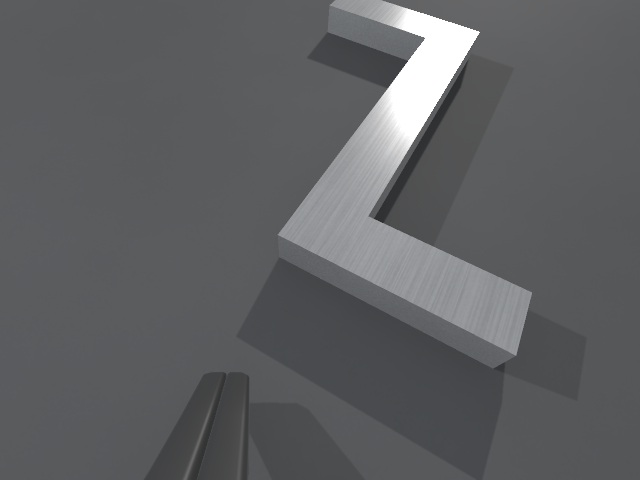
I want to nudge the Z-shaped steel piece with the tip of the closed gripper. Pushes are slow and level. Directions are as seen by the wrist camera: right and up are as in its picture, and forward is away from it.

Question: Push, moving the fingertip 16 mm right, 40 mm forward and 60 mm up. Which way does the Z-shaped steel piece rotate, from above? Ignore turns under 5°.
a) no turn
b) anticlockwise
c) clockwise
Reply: c

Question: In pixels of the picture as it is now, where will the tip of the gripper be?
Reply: (305, 152)

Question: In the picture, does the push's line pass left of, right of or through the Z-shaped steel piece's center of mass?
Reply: Left of it
